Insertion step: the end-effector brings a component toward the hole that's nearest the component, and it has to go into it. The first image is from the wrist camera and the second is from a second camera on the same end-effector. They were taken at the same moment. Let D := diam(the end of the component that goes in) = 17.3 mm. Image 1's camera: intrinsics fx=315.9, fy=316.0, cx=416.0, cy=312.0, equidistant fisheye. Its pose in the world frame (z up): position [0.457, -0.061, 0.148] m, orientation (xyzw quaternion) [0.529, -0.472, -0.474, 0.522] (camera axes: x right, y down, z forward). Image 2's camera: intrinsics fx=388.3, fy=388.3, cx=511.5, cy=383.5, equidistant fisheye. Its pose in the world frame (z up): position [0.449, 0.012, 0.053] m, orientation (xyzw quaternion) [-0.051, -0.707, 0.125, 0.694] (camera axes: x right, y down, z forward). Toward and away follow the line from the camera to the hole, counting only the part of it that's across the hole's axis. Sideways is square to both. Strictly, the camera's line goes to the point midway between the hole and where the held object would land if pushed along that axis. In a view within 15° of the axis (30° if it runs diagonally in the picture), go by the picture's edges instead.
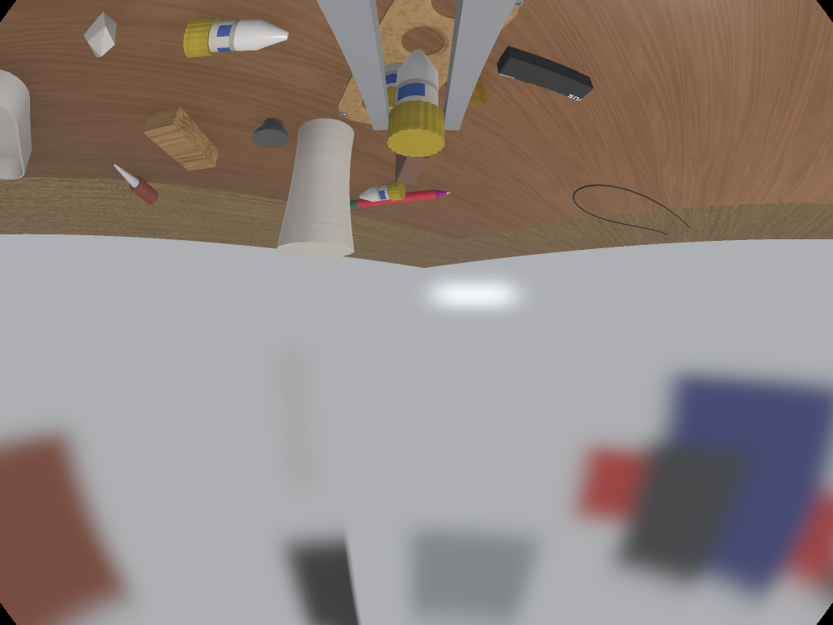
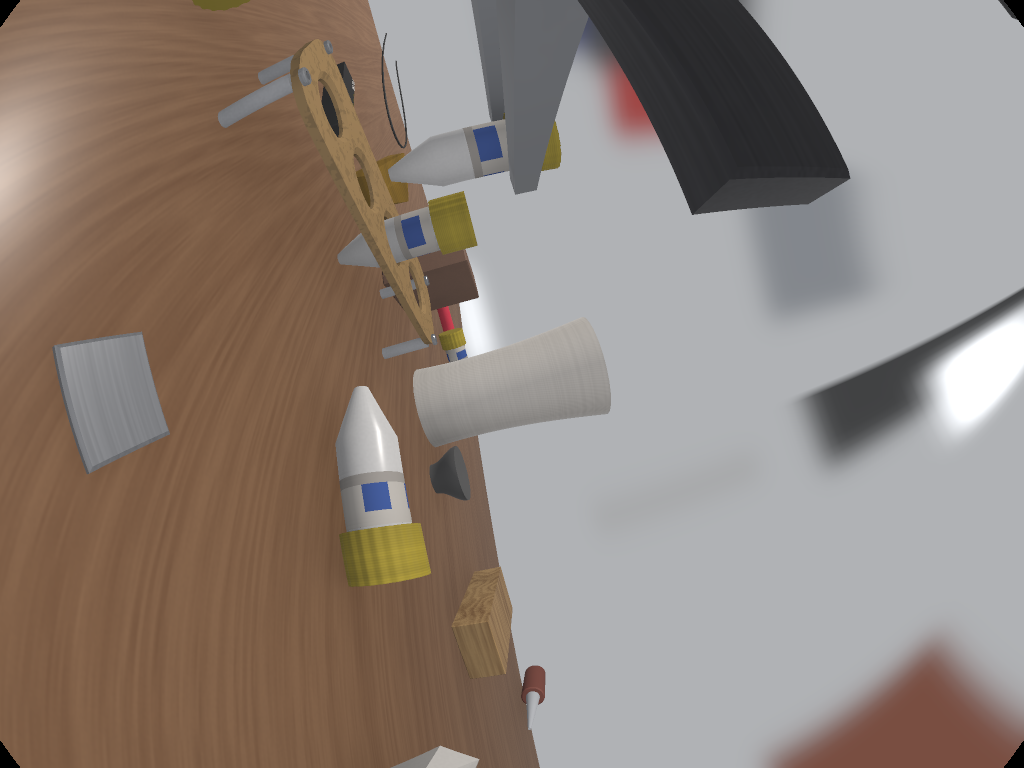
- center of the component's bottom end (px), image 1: (418, 52)
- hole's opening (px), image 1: (422, 43)
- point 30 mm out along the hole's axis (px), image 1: (422, 86)
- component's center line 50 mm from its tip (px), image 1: (415, 138)
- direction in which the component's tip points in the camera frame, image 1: [0.02, -1.00, 0.01]
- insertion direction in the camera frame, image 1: [0.01, -1.00, 0.01]
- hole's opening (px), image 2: (367, 180)
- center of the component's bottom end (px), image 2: (390, 175)
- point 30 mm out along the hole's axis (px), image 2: (455, 153)
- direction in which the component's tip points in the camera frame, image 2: [-0.97, 0.24, 0.01]
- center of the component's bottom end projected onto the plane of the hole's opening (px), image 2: (366, 183)
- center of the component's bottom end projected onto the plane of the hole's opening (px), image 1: (418, 41)

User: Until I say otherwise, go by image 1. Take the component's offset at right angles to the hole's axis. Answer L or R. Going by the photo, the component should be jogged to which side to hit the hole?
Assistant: R

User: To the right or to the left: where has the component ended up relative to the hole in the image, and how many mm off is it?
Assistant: To the left, 2 mm

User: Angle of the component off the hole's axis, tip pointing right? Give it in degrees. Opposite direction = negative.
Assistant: 1

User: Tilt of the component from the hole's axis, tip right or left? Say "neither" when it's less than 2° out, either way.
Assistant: neither
